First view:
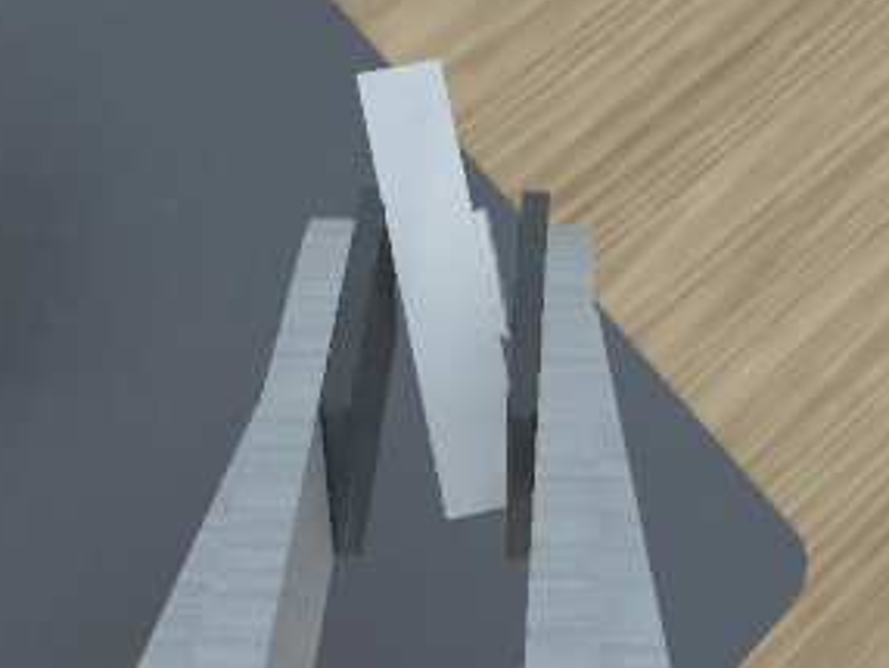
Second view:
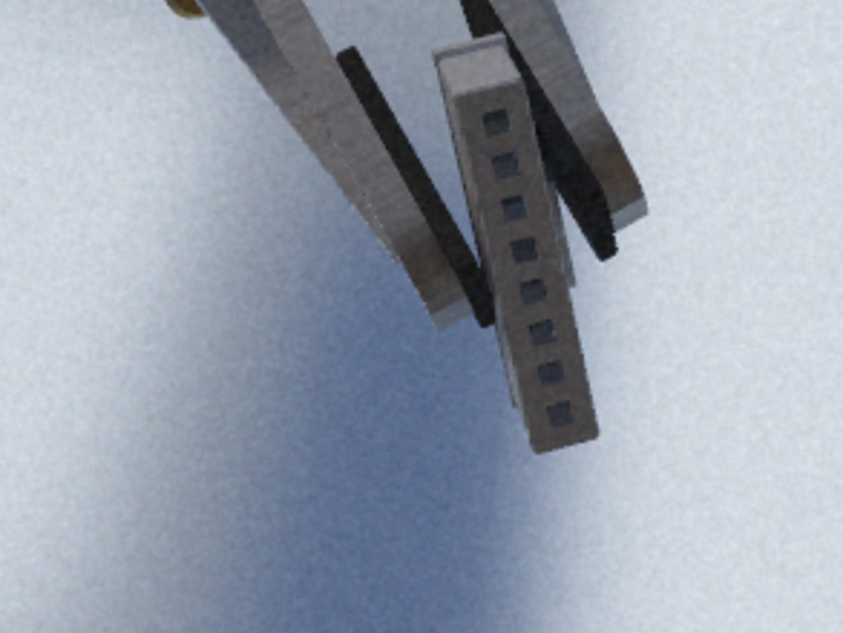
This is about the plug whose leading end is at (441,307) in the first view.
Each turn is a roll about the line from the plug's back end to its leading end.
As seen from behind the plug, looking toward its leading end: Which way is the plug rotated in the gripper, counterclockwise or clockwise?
counterclockwise
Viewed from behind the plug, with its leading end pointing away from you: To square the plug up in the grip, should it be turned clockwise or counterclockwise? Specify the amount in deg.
14.2 degrees clockwise
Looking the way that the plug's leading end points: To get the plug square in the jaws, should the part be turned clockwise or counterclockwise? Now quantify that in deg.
14.2 degrees clockwise
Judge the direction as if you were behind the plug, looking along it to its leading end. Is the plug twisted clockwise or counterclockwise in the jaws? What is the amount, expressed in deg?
14.2 degrees counterclockwise
